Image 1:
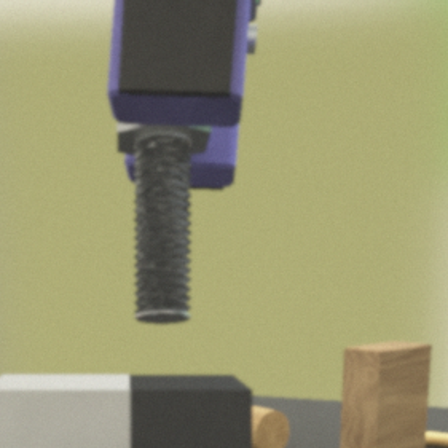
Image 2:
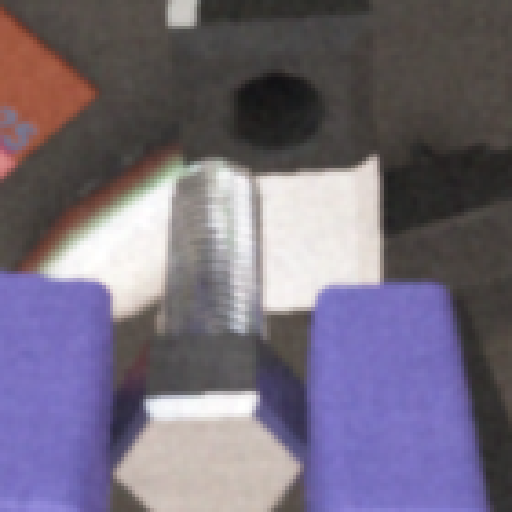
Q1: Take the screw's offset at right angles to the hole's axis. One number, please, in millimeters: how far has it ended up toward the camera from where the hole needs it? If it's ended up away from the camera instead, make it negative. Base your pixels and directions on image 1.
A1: -5.2 mm
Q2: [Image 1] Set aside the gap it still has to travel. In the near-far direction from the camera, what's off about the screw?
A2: It's too far from the camera.
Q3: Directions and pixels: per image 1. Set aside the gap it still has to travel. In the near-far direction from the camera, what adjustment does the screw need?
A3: Move it nearer the camera.
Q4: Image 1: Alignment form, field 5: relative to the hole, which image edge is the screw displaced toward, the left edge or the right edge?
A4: Left edge
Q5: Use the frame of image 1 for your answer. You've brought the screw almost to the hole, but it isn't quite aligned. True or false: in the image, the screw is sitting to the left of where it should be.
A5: True
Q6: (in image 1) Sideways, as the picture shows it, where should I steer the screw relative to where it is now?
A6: Further right
